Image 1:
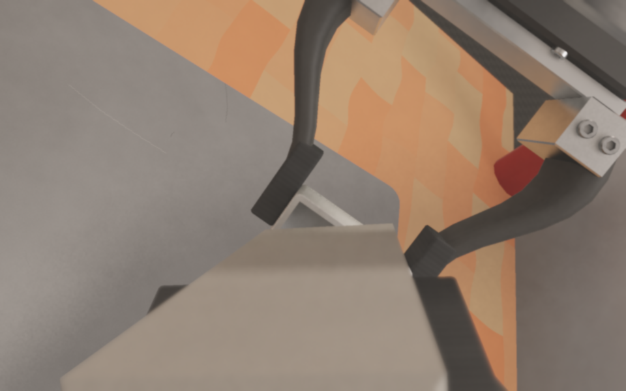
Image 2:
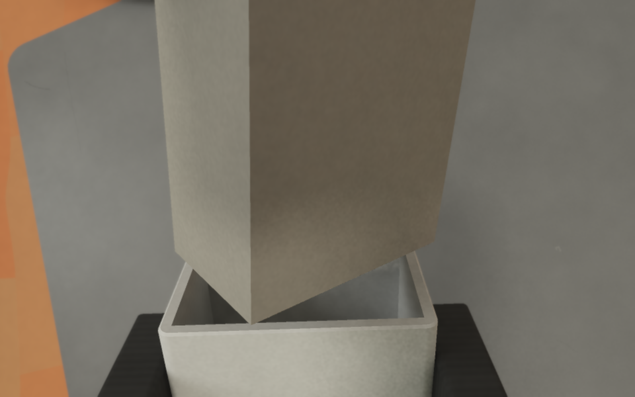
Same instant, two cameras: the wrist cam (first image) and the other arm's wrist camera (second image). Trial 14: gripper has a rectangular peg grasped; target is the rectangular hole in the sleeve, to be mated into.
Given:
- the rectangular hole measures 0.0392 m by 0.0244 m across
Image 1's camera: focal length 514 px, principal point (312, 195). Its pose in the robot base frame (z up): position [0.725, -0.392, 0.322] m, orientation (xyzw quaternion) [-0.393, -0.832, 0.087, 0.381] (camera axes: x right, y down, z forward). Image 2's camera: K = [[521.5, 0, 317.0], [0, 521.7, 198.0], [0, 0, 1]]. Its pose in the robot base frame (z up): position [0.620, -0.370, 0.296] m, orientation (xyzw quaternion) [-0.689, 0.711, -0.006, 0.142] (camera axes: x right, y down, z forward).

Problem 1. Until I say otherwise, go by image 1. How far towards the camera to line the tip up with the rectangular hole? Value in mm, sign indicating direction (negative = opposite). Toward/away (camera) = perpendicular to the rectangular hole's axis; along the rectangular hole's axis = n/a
-4.2
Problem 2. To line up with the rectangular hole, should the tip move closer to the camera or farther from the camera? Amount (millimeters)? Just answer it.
4.2 mm farther
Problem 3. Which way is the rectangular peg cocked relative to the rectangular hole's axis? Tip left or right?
Right
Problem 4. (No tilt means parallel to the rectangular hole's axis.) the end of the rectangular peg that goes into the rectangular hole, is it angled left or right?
right
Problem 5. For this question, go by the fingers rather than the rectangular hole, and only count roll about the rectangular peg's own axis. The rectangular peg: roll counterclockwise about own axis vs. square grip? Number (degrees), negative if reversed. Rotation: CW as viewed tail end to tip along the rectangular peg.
1
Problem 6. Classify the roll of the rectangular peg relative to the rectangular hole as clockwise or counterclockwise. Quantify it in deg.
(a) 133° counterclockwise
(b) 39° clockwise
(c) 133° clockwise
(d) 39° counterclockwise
d
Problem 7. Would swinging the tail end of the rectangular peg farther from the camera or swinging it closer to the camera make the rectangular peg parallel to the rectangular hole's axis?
Farther
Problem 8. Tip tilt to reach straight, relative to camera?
3° toward the camera.
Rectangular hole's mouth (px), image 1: (329, 270)
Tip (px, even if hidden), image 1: (330, 262)
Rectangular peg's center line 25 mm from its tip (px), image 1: (323, 284)
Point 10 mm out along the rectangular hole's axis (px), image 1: (329, 279)
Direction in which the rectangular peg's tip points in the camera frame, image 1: [0.11, -0.08, 0.99]
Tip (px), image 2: (309, 252)
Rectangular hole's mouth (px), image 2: (299, 276)
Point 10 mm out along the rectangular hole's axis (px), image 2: (296, 227)
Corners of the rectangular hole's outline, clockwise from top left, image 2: (201, 245), (400, 238), (424, 317), (171, 325)
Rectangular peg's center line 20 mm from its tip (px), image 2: (315, 136)
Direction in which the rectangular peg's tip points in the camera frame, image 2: [-0.05, 0.90, 0.44]
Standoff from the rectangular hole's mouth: 7.2 mm
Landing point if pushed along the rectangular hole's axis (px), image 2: (311, 288)
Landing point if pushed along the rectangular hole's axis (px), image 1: (330, 256)
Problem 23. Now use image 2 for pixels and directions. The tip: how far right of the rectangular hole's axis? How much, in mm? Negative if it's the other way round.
1.9
